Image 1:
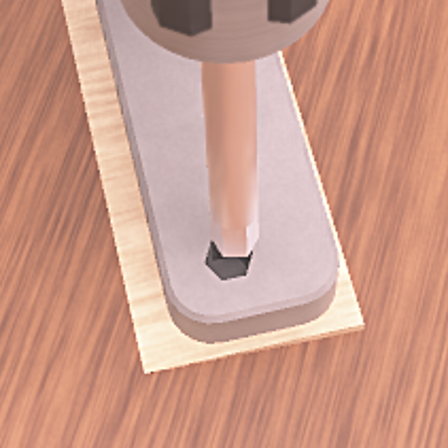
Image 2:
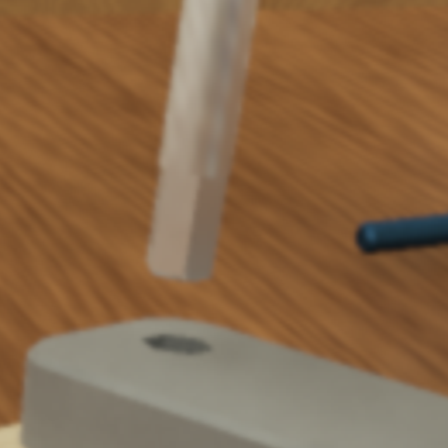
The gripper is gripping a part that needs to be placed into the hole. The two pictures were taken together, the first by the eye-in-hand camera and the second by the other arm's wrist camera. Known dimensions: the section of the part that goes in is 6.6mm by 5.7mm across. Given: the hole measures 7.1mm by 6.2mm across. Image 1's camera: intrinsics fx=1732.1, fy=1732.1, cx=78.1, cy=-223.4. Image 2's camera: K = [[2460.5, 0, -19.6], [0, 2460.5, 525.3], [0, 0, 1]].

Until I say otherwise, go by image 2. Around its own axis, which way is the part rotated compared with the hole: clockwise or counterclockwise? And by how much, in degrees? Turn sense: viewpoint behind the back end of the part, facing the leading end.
clockwise, 13°
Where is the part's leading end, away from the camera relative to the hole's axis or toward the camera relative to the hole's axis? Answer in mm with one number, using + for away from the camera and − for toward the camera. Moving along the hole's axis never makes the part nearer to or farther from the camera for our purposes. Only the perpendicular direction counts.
-0.5
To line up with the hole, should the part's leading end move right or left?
right
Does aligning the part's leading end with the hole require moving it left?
no
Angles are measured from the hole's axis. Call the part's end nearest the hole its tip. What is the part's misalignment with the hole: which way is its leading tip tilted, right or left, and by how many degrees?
Left, 2 degrees
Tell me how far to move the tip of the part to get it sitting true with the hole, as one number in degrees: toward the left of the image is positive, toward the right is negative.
-2°
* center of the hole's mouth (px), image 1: [228, 257]
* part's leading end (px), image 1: [234, 239]
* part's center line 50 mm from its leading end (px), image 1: [227, 57]
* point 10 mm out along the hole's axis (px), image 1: [228, 230]
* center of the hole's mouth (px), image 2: [177, 344]
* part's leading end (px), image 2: [178, 272]
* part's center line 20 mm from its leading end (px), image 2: [211, 59]
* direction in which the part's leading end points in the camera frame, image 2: [-0.12, 0.92, 0.36]
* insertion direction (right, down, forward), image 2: [-0.09, 0.94, 0.33]
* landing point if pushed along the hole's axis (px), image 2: [169, 344]
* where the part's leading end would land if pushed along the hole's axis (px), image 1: [235, 257]
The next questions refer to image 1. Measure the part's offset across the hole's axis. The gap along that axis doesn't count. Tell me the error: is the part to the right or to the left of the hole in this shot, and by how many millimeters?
To the right, 0.9 millimeters
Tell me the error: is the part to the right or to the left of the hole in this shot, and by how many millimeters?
To the right, 0.9 millimeters
